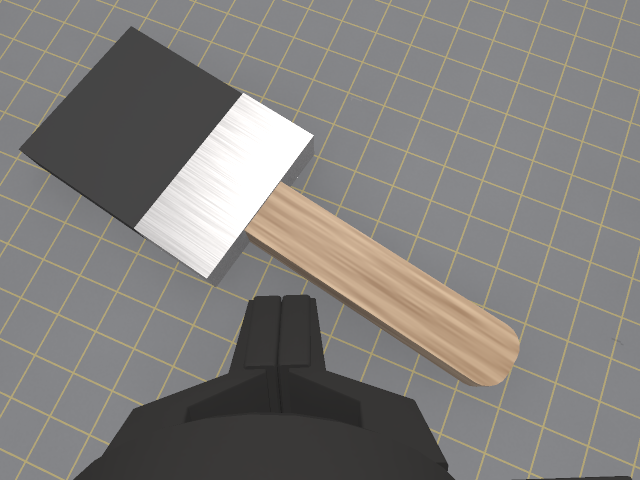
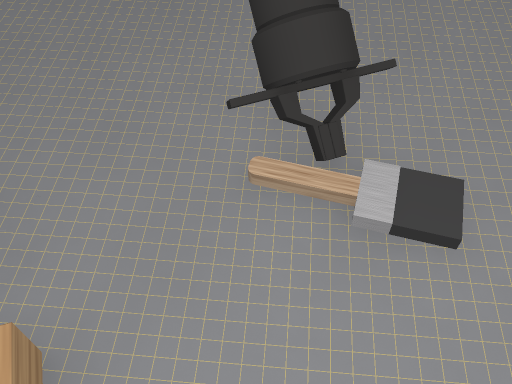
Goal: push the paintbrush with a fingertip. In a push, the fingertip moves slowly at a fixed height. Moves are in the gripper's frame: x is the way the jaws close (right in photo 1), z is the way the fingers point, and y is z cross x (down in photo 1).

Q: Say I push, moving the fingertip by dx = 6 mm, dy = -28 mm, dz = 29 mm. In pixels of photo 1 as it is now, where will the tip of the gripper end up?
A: [303, 187]

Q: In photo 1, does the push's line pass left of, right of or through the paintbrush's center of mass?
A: Right of it

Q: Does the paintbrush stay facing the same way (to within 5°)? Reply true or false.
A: false
